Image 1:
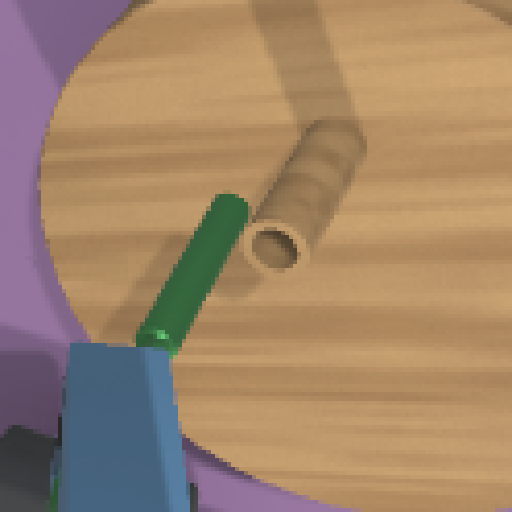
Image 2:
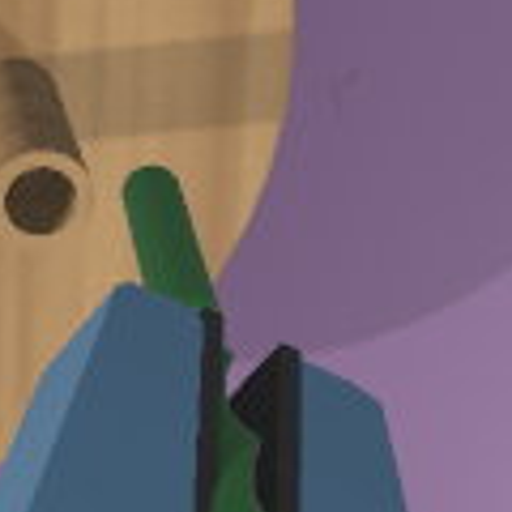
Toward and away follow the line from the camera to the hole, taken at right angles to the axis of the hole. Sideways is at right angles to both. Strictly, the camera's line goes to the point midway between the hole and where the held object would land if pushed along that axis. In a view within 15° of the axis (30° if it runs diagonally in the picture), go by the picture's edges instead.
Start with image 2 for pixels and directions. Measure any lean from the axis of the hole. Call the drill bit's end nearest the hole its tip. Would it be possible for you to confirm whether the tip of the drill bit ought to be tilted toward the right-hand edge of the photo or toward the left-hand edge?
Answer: It ought to be tilted toward the left-hand edge.

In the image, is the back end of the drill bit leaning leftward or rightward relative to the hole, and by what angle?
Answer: Leftward, 3°

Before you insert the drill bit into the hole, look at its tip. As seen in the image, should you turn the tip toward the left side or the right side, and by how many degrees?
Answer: The left side, 3 degrees

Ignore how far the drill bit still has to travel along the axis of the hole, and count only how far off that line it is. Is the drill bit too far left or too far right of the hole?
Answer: right

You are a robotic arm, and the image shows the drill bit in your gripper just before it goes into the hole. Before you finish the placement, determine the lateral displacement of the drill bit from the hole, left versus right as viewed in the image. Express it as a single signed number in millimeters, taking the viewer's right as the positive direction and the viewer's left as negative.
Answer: +8.5 mm
